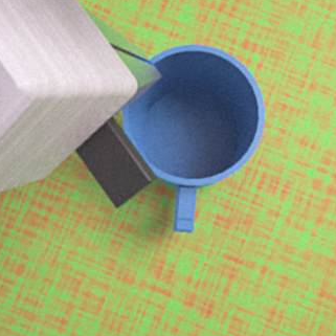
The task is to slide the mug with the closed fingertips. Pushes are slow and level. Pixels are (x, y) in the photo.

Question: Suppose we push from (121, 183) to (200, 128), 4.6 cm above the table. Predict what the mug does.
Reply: It slides along with almost no turn.
